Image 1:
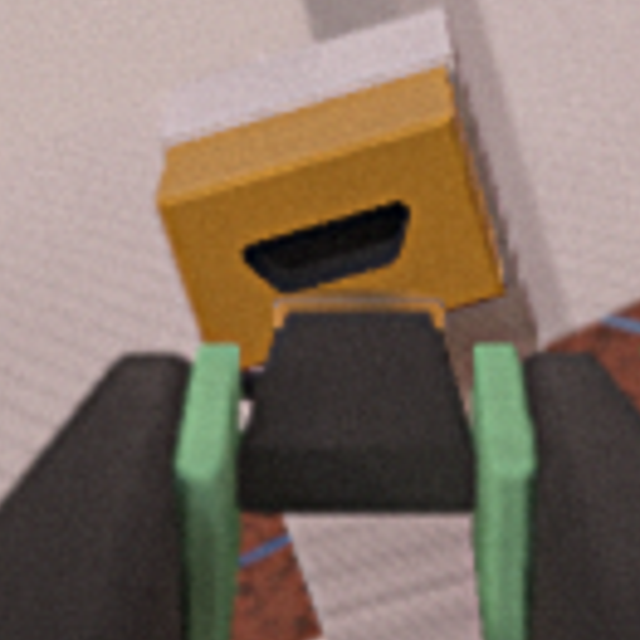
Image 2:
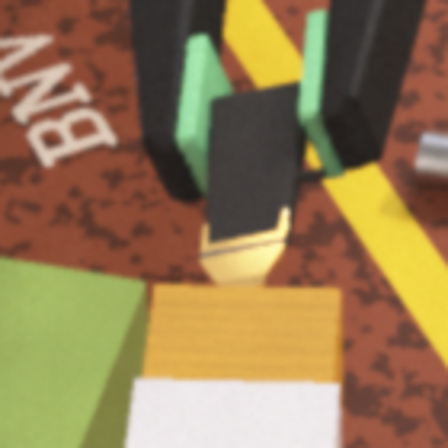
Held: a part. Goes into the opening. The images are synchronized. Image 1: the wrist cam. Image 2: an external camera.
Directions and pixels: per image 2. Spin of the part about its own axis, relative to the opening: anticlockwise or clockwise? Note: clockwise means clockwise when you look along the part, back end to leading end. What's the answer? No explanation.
Clockwise
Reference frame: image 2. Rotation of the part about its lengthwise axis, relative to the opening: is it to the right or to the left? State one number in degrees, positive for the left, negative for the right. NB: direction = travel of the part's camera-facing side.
17
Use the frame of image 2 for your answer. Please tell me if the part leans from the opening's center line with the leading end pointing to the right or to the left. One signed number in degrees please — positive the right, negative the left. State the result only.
0
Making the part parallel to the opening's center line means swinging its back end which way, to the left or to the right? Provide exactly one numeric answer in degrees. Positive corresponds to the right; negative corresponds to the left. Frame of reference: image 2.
0
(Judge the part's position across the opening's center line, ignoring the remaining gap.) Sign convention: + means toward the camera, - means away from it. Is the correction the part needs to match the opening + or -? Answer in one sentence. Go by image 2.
The correction is +.
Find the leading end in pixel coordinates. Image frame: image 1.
(359, 303)
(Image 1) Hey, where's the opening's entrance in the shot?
(331, 251)
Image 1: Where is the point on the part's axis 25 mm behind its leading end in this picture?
(356, 469)
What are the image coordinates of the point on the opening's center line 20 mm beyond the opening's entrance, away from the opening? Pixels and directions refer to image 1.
(327, 364)
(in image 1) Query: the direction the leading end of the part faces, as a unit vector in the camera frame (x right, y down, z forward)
[0.01, -0.35, 0.94]
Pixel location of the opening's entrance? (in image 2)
(250, 324)
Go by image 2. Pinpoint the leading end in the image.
(243, 282)
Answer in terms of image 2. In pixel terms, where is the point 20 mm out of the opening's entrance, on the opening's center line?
(264, 179)
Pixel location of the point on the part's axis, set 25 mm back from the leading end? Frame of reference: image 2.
(262, 109)
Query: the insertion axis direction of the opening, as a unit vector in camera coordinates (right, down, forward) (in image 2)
[-0.03, 0.71, -0.70]
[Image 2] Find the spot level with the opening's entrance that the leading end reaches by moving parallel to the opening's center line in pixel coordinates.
(237, 333)
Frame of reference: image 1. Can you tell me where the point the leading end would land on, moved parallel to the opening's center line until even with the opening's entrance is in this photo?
(359, 267)
